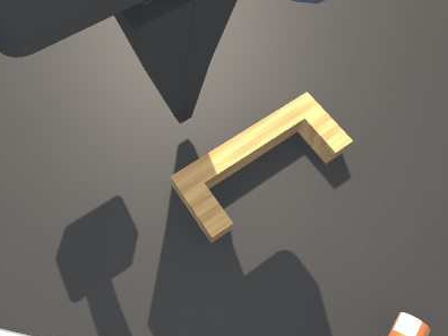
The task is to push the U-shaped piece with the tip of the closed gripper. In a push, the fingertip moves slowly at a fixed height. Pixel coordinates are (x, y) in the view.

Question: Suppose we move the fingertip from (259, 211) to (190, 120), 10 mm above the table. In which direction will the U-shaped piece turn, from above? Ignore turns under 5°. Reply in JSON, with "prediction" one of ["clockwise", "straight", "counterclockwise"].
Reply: {"prediction": "clockwise"}
